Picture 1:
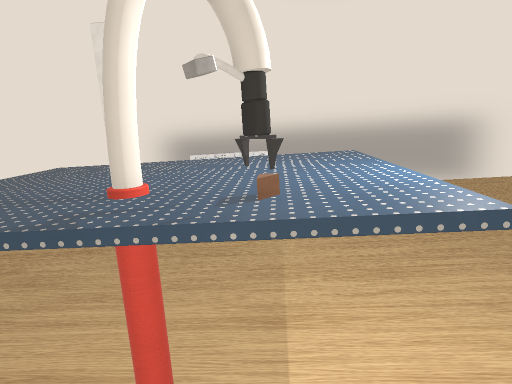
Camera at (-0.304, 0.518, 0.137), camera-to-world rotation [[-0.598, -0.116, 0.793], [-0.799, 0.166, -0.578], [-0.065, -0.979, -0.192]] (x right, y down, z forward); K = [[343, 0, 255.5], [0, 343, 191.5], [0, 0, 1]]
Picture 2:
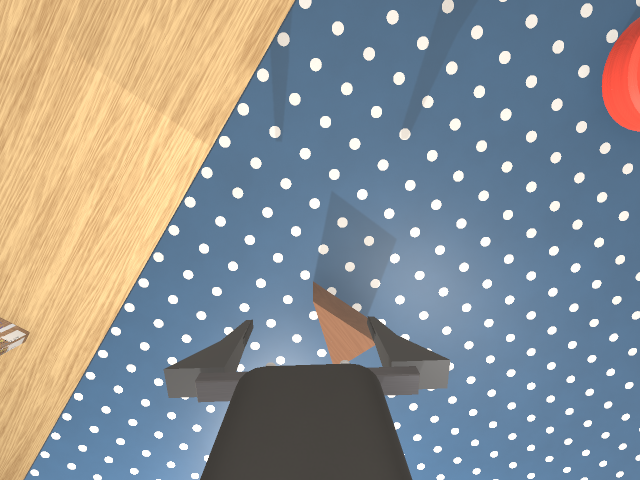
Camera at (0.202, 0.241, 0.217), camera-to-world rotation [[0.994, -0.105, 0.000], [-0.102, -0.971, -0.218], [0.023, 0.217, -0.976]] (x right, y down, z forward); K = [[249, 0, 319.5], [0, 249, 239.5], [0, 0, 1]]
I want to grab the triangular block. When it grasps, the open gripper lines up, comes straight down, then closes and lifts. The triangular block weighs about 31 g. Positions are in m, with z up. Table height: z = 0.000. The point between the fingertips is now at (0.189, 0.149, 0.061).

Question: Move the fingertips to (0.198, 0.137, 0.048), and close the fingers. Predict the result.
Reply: A finger catches its edge, and pushes it aside.
